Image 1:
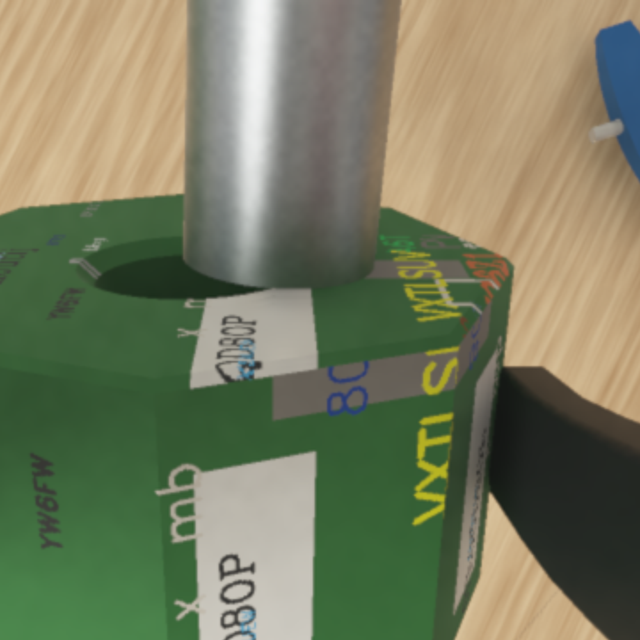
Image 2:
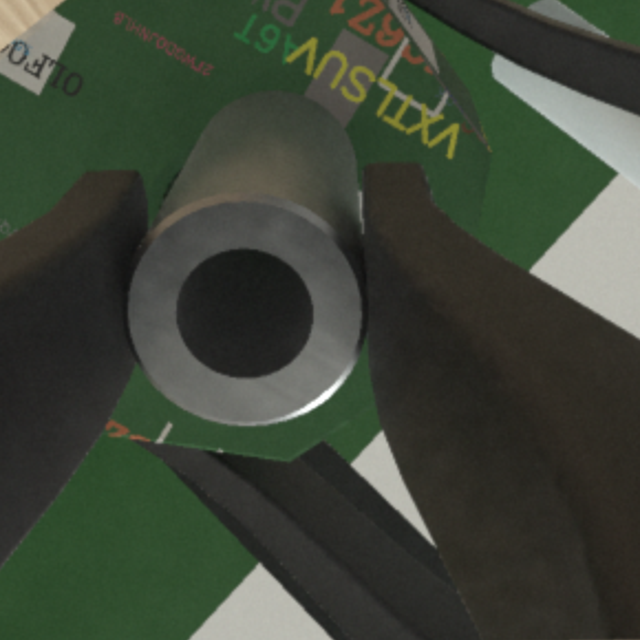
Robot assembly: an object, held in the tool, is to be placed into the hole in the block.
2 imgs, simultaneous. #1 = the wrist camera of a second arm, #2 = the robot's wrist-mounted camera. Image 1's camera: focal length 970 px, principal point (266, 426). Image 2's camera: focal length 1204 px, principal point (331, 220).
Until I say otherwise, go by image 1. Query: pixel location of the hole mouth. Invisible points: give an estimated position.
(191, 264)
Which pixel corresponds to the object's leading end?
(278, 258)
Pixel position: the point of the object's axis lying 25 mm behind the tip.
(291, 36)
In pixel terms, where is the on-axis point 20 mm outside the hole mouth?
(185, 91)
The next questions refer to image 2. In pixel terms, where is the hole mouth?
(237, 230)
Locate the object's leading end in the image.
(275, 171)
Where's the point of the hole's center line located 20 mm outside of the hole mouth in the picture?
(219, 277)
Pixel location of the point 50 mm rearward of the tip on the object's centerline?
(252, 280)
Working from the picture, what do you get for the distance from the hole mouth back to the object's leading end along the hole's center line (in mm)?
0.8 mm
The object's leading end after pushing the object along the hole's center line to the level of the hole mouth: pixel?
(275, 170)
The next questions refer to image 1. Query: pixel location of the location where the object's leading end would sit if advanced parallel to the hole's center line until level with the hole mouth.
(278, 265)
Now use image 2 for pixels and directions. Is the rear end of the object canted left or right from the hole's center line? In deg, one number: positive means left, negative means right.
-1.3
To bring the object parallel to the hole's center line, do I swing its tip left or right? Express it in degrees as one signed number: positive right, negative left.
1.3
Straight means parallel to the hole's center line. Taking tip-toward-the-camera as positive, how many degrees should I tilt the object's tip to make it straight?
2.9 degrees
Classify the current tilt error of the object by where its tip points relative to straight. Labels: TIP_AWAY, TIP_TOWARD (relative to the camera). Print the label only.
TIP_AWAY
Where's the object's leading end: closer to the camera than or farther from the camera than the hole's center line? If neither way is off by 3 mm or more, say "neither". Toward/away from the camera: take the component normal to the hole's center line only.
Closer
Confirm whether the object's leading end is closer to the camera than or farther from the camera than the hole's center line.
Closer
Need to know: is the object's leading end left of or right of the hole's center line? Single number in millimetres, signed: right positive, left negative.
2.3
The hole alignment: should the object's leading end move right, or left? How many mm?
Left, 2.3 mm
